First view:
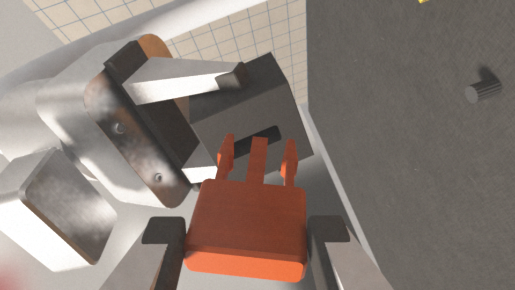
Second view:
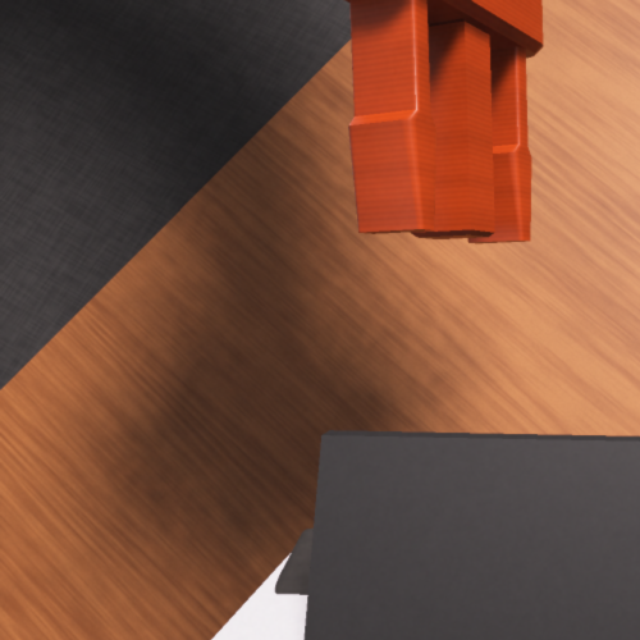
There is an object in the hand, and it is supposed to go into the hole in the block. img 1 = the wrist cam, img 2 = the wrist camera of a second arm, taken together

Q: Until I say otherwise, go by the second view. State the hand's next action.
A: Swing the object's tail end 3.8° right and 15.1° away from the camera, pivoting on its tip. Turn it 23.6° counterclockwise, as seen from its tail end. Shift the object 14.4 mm right and 6.2 mm toward the camera. Then slide it straight in.
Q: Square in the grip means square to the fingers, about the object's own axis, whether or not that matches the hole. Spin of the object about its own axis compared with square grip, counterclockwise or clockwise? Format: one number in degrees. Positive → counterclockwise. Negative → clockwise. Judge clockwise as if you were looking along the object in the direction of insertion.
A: -1.8
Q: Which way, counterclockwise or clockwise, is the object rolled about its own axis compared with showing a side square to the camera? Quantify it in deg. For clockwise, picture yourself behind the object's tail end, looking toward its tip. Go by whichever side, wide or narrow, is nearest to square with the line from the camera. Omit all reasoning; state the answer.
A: clockwise, 32.4°
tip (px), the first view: [259, 145]
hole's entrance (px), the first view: [251, 143]
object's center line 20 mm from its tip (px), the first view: [254, 188]
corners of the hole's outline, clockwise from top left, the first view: [219, 148], [276, 124], [283, 139], [227, 162]
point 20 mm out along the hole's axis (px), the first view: [260, 174]
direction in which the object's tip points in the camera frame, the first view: [0.09, -0.62, 0.78]
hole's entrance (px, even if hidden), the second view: [587, 452]
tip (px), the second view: [453, 237]
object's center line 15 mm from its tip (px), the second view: [448, 94]
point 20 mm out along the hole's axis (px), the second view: [592, 253]
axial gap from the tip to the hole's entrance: 23.0 mm
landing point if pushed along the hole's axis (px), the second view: [440, 453]
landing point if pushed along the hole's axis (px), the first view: [249, 110]
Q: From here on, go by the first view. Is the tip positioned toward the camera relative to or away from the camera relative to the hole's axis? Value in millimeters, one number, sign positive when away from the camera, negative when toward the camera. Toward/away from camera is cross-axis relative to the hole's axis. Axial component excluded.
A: -15.4
